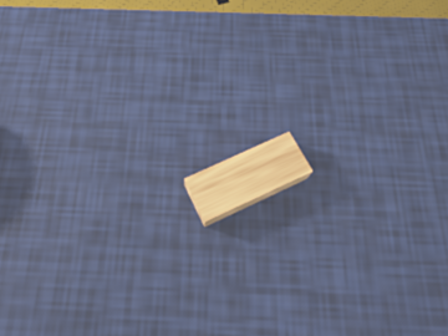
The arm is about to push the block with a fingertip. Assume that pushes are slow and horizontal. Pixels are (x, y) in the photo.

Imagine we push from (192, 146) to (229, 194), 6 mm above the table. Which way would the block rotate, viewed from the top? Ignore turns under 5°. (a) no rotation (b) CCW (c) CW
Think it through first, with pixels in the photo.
In the photo, it goes mostly down.
The center of mass is at (247, 178).
The push's line passes left of the center of mass.
Pushing down, left of the center of mass, turns it counterclockwise.
Answer: b
